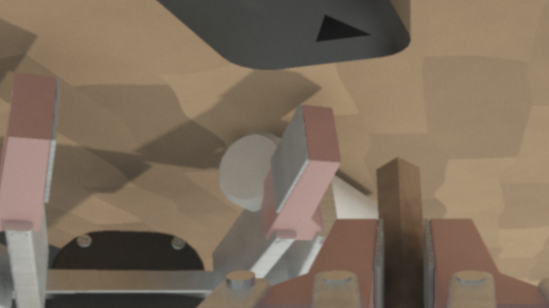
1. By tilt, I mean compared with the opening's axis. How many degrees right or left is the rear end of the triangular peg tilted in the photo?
3° right.
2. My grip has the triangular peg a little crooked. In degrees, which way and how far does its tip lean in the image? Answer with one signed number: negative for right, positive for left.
3°
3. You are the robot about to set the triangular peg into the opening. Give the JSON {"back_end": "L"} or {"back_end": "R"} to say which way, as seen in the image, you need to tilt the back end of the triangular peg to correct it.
{"back_end": "L"}
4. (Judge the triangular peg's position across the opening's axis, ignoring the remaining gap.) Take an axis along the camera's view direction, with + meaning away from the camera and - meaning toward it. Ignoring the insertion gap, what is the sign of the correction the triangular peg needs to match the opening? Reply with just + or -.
-
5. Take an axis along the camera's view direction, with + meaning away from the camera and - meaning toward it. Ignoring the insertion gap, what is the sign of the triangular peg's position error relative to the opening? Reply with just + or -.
+
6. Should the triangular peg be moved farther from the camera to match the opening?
No
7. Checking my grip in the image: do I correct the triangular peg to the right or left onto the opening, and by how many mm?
Left, 12 mm
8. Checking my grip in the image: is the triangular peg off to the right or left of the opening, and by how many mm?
Right, 12 mm
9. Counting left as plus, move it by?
12 mm
